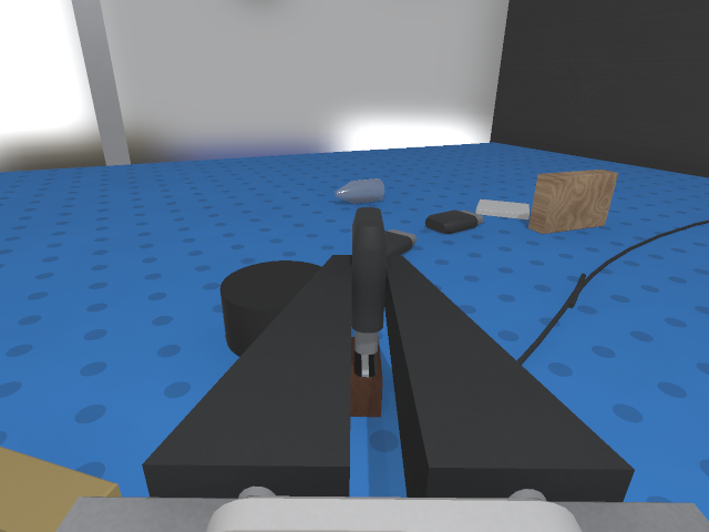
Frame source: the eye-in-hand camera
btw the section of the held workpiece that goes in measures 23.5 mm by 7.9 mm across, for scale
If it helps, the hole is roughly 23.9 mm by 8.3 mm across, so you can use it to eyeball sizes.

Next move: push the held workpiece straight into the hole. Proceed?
Yes. It's lined up and straight, so slide it straight in.
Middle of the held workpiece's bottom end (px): (365, 336)
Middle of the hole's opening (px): (365, 356)
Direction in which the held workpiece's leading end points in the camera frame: [-0.02, 0.92, 0.39]
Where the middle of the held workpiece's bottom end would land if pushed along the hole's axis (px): (365, 356)
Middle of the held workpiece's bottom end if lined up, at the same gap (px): (365, 336)
